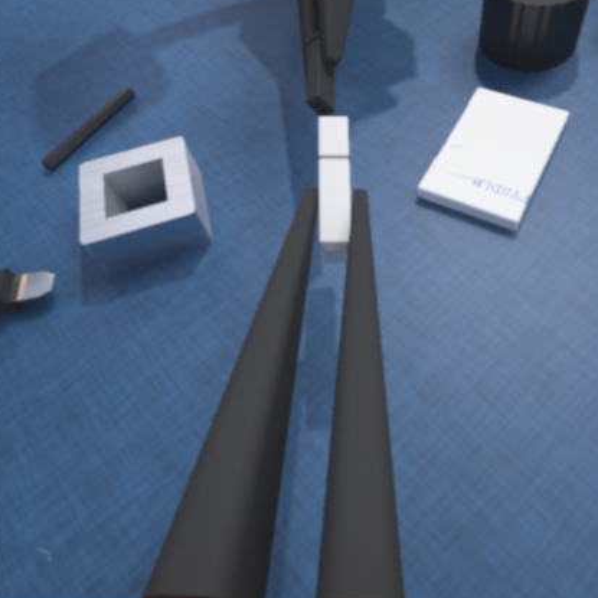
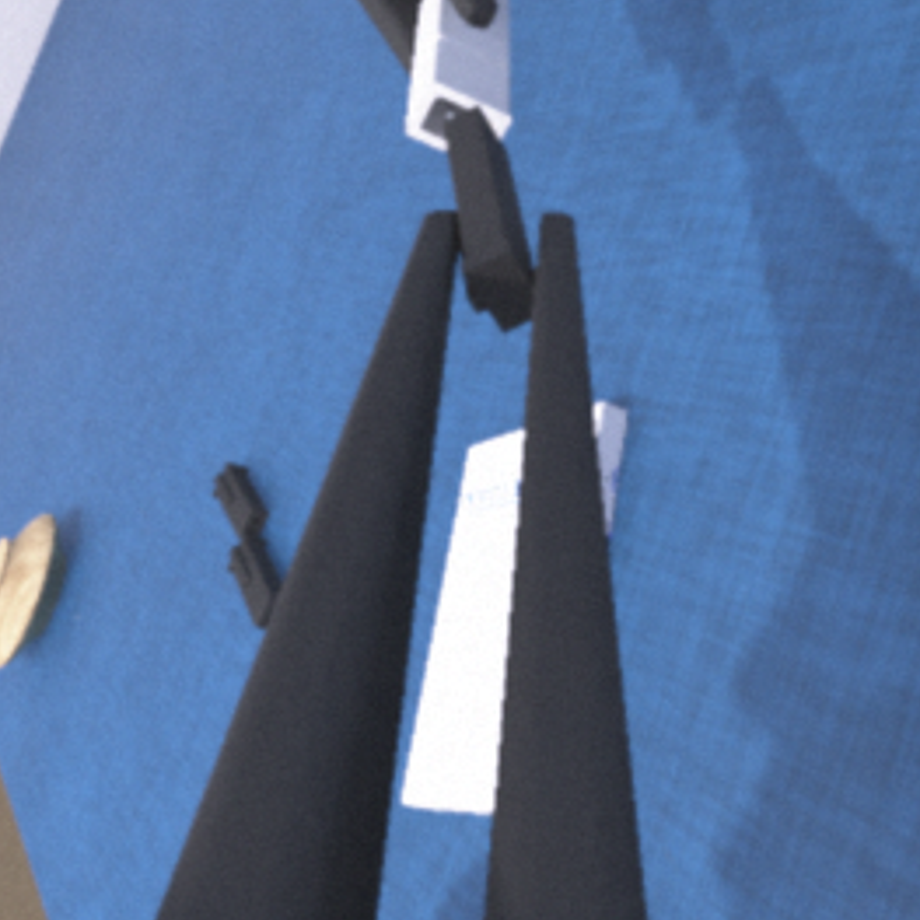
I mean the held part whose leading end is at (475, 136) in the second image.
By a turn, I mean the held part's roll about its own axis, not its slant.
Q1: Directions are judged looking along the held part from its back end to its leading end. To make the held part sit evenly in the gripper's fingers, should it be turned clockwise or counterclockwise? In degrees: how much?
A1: 25° clockwise
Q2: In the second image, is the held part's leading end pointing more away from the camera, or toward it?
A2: away
